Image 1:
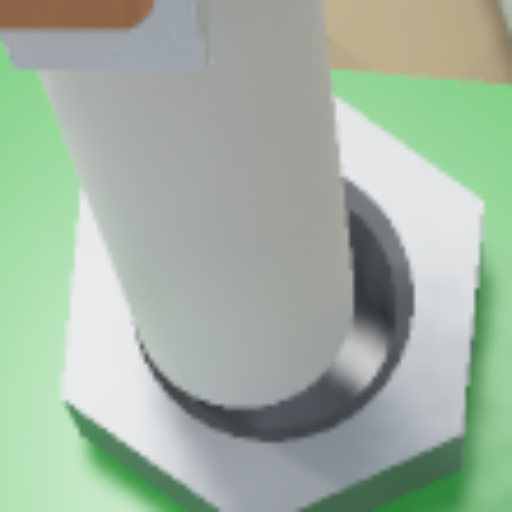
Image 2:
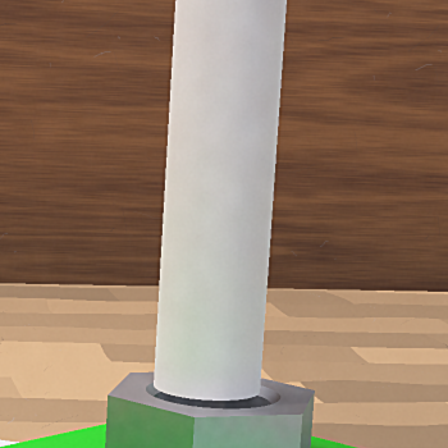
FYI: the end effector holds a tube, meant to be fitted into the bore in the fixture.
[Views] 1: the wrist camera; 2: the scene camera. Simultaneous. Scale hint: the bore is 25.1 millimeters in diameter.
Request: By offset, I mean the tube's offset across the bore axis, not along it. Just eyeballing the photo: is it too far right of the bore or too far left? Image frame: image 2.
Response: It's too far left.
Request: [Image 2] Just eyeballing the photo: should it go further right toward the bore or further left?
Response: It should go further right.
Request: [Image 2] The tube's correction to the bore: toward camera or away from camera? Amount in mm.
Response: Away from camera, 2 mm.
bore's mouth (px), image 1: x=272, y=299
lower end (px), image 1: x=243, y=296
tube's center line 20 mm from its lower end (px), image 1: x=224, y=220
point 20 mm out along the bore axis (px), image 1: x=256, y=224
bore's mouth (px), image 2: x=213, y=392
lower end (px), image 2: x=206, y=388
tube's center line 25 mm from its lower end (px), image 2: x=214, y=271
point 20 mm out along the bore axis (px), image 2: x=218, y=300
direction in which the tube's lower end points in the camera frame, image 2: [-0.05, 0.98, 0.19]
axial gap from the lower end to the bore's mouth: 1 mm
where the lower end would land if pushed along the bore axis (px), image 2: x=206, y=394
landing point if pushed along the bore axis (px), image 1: x=244, y=301
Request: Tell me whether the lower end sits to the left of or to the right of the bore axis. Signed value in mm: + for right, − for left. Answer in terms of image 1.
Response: -3
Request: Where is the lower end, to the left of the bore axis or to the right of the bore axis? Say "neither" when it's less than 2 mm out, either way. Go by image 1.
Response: left
